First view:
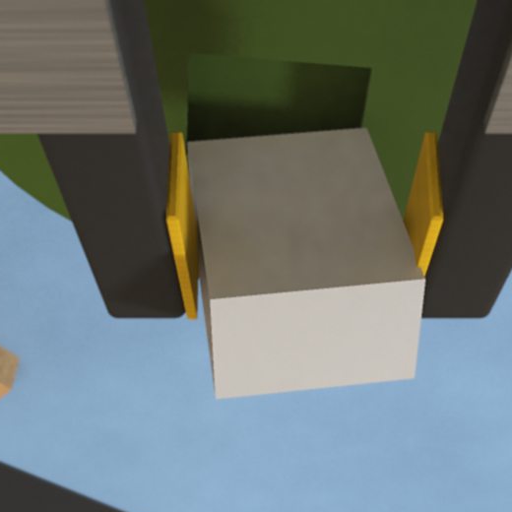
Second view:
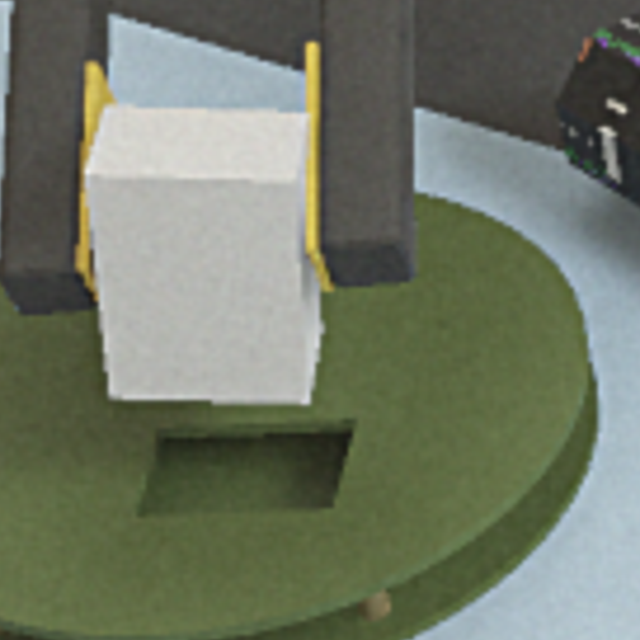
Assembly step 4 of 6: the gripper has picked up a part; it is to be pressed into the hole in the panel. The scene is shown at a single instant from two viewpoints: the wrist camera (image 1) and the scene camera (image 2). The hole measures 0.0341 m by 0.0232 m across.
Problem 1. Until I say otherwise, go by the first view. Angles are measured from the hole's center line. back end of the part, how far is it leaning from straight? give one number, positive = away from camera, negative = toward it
-2°
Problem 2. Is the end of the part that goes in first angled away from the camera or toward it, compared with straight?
away
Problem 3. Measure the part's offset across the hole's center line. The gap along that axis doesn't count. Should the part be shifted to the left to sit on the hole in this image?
Yes
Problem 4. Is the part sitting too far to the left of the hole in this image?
No
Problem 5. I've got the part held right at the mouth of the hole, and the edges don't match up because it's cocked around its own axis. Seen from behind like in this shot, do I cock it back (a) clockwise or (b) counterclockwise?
a
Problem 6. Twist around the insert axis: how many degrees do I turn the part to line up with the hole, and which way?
5°, clockwise
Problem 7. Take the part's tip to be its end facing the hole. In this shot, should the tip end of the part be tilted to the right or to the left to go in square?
It should be tilted to the right.
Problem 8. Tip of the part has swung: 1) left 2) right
1
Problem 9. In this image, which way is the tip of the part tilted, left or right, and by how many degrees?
Left, 9 degrees
